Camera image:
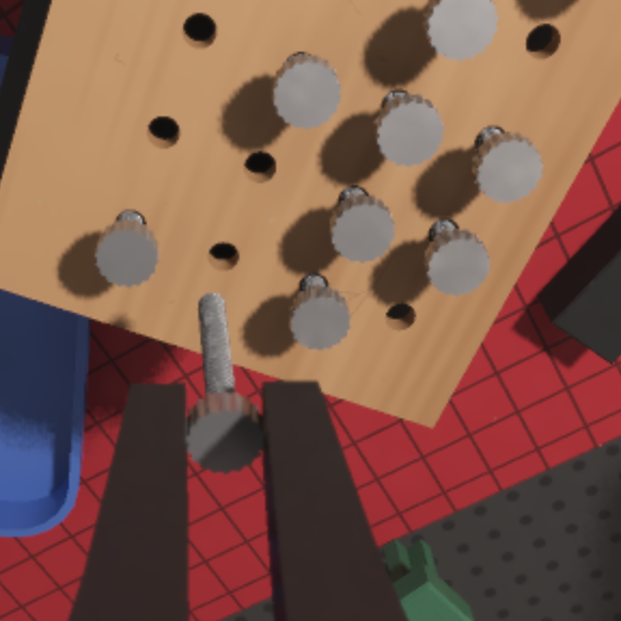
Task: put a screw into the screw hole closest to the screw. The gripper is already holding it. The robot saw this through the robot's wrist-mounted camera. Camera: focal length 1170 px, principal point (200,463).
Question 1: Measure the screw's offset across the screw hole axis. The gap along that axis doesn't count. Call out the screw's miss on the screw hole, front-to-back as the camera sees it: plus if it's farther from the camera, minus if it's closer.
-3.2 mm
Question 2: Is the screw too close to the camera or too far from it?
Too close
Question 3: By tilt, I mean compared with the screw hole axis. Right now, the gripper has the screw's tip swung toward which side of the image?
Left
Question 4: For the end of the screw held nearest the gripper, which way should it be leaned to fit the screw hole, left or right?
left
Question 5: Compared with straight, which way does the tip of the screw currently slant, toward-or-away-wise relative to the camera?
Toward the camera
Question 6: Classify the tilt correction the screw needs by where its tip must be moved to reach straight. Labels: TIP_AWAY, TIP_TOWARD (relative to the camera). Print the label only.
TIP_AWAY
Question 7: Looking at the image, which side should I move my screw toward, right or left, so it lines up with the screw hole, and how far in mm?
Right, 1.6 mm
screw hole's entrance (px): (223,256)
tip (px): (211,303)
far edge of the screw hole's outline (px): (224,270)
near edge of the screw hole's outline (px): (223,242)
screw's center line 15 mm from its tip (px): (218,378)
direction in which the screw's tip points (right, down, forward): [-0.04, -0.60, 0.80]
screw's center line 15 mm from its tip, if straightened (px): (213,372)
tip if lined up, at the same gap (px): (227,329)
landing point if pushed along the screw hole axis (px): (209,232)
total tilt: 3 degrees
